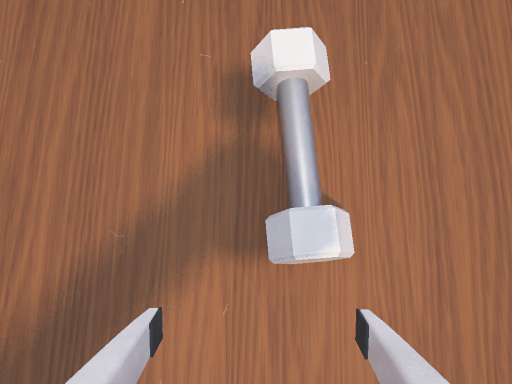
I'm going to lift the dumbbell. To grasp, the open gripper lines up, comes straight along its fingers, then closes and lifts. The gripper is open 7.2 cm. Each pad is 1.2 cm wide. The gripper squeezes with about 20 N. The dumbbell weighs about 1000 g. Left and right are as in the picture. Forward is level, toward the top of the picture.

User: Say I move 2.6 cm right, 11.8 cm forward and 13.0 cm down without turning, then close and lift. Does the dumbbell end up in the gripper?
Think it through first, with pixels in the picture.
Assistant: Open fingertips: [245, 144] and [340, 144]
Their height above the table: 2.1 cm
Way in: clear.
The fingers overlap it by 2.0 cm from their tips.
Width at the pads: 2.5 cm
Once gripped, the pads press on it about 5° from head-on.
Weight: about 1000 g
Center of mass: [299, 146]
The pads can hold that.
Answer: Yes

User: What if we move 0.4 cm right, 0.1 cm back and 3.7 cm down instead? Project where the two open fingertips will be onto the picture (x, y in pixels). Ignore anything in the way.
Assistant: [189, 317] and [345, 318]

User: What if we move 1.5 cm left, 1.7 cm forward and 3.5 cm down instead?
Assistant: [150, 278] and [304, 280]

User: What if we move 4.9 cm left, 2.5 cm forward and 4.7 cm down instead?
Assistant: [90, 262] and [233, 263]

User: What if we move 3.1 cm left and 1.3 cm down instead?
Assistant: [93, 319] and [270, 321]
